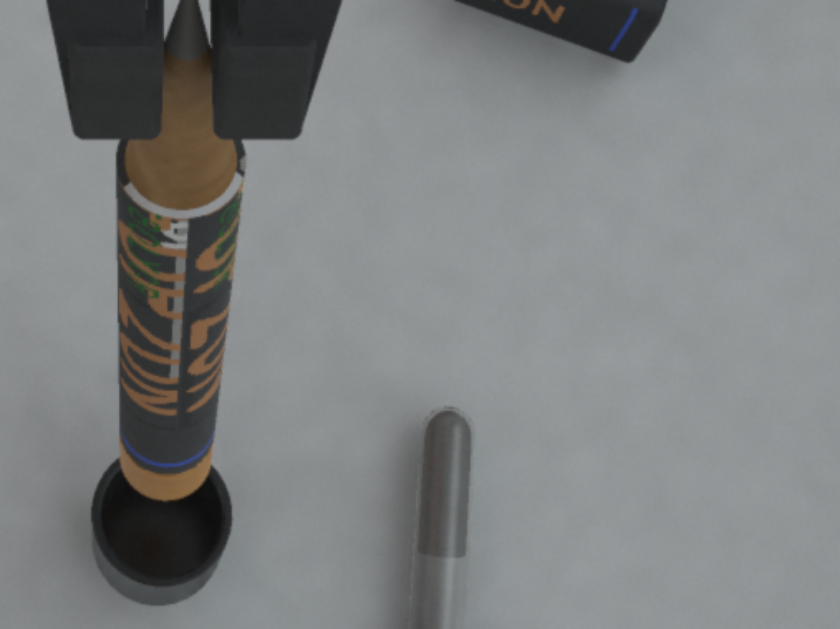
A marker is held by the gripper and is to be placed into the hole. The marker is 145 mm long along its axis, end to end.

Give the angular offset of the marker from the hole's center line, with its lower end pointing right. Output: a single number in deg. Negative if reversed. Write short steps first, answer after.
Lower end at (165, 457)
50 mm back along its center line: (171, 345)
If it were straight, that would be at (177, 391)
The difference has a component of 5.2 px left
At about 6.87 px/mm, that's 5.2 / 6.87 = 0.8 mm
Its upper end leans asin(0.8 / 50) = 1° that way, so its lower end points right
Answer: +1
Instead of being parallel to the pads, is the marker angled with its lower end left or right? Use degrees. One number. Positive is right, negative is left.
0
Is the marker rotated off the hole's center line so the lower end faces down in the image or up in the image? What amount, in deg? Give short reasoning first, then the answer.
Lower end at (165, 457)
50 mm back along its center line: (171, 345)
If it were straight, that would be at (177, 391)
The difference has a component of 46.1 px up in the image
At about 6.78 px/mm, that's 46.1 / 6.78 = 6.8 mm
Its upper end leans asin(6.8 / 50) = 8° that way, so its lower end points down in the image
Answer: 8 degrees down
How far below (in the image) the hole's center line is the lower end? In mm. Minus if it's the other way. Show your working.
Lower end at (165, 457), hole at (161, 513)
Gap along the axis ≈ 27.2 mm
Pushed straight in, it lands at (160, 485)
Its miss has a component of 28.0 px up in the image
Scale that way ≈ 5.57 px/mm
Offset = 28.0 / 5.57 = 5.0 mm
Answer: -5.0
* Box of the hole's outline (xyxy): [101, 452, 222, 575]
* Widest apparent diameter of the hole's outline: 124 px
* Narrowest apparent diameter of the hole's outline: 121 px
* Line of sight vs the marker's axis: 19 degrees
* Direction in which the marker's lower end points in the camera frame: [0.00, 0.52, 0.86]
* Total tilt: 8 degrees
